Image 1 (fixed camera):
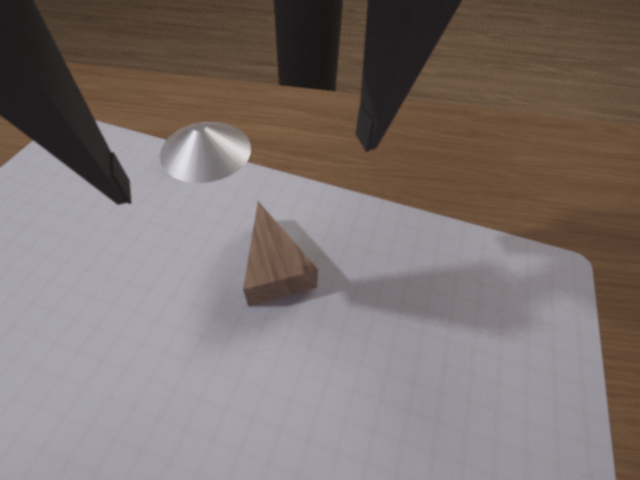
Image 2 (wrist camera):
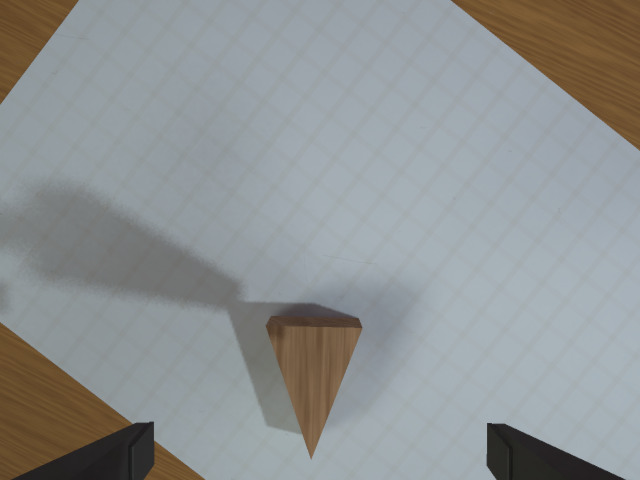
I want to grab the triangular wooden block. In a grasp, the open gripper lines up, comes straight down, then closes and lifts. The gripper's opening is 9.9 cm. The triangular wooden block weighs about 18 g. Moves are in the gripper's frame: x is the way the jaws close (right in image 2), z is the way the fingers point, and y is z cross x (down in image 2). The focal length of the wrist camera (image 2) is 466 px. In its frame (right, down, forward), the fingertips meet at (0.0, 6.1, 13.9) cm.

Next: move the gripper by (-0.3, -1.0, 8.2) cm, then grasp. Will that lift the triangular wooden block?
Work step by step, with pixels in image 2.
Open fingertips: (209, 341) and (418, 341)
Their height above the table: 0.9 cm
Way in: clear.
The fingers overlap it by 1.4 cm from their tips.
Width at the pads: 3.9 cm
Once gripped, the pads press on it about 20° from head-on.
Weight: about 18 g
Center of mass: (313, 364), 1.0 cm horizontally from the middle of where it's gripped
The pads can hold that.
Answer: Yes.

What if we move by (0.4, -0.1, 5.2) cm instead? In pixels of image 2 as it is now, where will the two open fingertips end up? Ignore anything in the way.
(209, 381) and (450, 381)

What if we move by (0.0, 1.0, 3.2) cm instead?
(186, 428) and (455, 429)

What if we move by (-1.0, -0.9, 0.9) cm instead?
(133, 401) and (445, 402)
